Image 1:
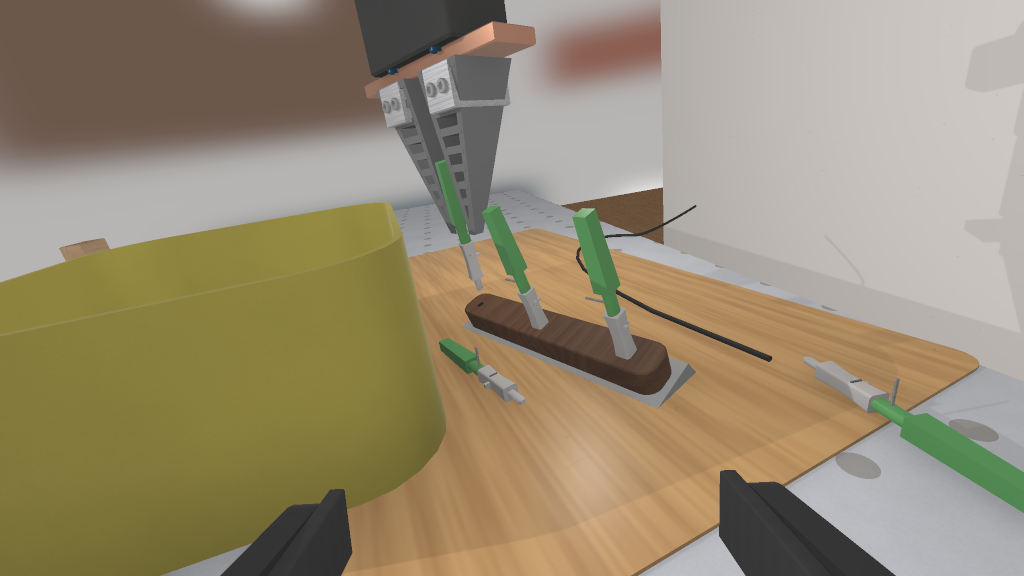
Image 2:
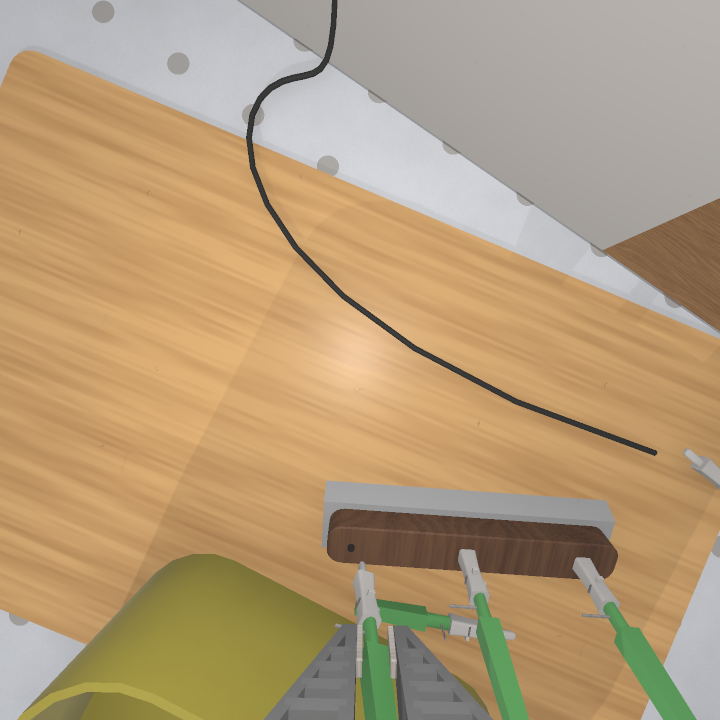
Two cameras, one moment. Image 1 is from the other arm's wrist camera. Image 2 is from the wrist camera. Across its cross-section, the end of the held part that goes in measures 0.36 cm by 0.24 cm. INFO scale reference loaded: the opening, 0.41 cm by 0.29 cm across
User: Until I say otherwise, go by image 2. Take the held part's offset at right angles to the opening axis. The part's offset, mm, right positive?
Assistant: 4.3 mm
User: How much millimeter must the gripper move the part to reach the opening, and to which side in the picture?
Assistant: 4.3 mm to the left
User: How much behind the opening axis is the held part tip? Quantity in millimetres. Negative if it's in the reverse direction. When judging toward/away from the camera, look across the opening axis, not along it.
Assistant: -1.6
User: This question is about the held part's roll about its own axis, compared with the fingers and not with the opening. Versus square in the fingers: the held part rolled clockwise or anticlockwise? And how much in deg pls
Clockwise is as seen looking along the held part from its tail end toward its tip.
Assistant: Can't tell exactly from this view: somewhere between 45° clockwise and 12° clockwise. I'd look again from closer, or from another side.
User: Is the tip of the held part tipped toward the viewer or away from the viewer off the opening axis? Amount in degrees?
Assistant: Away, 7°
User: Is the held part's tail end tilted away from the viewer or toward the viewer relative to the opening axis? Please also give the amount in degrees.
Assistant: Toward, 7°
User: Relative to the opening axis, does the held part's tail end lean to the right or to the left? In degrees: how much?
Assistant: Right, 5°
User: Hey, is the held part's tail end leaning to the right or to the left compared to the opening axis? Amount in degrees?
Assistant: Right, 5°
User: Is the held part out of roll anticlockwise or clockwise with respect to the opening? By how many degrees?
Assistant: Hard to tell from this view: probably between 36° clockwise and 3° clockwise. I'd look again from closer, or from another side.
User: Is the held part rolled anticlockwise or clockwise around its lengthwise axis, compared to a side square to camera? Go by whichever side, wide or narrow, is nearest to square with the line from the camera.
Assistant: Clockwise
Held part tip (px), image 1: (480, 289)
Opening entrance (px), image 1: (480, 304)
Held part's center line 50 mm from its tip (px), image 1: (454, 202)
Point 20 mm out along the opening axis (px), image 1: (465, 275)
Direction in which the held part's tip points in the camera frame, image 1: [0.21, 0.84, 0.50]
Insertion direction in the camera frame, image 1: [0.36, 0.79, 0.50]
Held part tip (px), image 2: (361, 563)
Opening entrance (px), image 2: (351, 548)
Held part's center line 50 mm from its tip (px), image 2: (377, 689)
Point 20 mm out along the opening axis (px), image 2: (349, 588)
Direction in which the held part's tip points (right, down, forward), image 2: [-0.08, -0.19, 0.98]
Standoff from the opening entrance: 9.9 mm
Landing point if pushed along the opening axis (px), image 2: (361, 545)
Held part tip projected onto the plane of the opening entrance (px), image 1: (487, 303)
